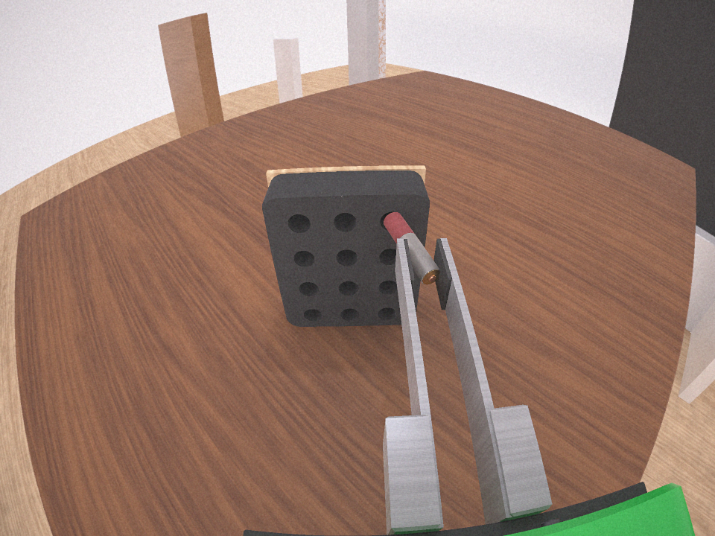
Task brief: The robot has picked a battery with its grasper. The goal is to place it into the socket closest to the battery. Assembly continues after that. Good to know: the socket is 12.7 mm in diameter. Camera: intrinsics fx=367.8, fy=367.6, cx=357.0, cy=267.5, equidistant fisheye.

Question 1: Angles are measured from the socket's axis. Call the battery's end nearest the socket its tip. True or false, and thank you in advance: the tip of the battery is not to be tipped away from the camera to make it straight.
False
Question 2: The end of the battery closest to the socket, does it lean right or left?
It leans left.
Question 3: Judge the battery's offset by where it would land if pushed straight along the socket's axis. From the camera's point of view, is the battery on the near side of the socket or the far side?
The near side.
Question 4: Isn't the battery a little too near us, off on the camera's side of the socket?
Yes
